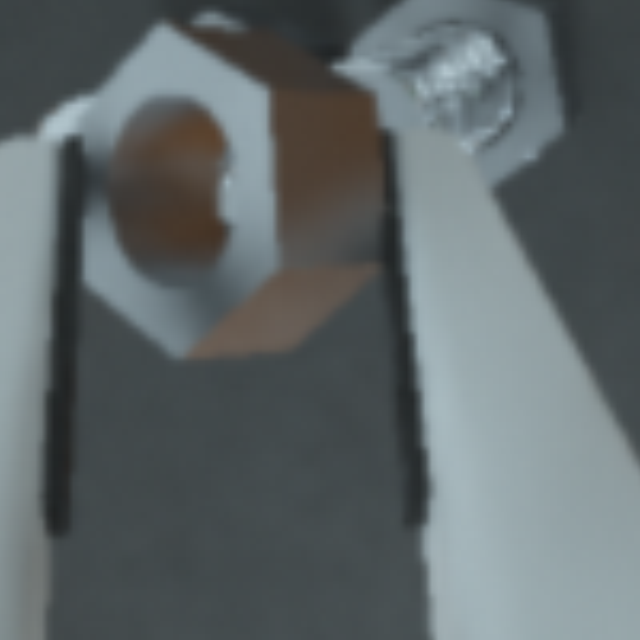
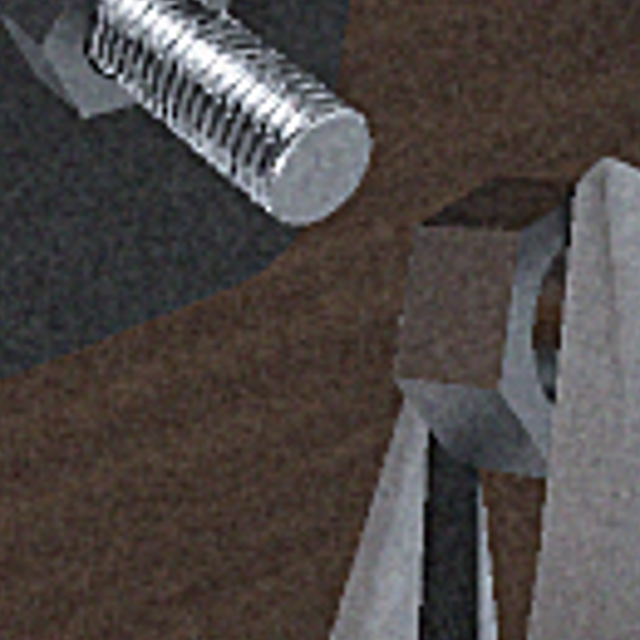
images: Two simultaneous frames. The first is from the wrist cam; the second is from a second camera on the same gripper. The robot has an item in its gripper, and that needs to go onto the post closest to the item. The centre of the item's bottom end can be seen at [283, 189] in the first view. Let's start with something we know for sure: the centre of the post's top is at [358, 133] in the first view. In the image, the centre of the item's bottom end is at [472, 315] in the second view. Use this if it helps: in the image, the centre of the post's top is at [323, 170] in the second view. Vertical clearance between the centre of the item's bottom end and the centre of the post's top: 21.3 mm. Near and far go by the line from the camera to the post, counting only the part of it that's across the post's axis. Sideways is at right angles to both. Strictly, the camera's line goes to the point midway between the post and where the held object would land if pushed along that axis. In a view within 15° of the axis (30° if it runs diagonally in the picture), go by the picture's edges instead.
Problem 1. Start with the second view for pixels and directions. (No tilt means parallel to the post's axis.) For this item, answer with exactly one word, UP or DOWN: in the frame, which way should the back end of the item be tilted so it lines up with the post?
DOWN
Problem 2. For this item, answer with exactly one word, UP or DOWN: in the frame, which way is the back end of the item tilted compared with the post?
UP
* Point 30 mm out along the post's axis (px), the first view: [217, 197]
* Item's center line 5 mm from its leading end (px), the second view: [523, 320]
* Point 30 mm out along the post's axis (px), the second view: [560, 359]
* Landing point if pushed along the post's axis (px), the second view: [312, 184]
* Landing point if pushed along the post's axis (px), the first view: [374, 144]
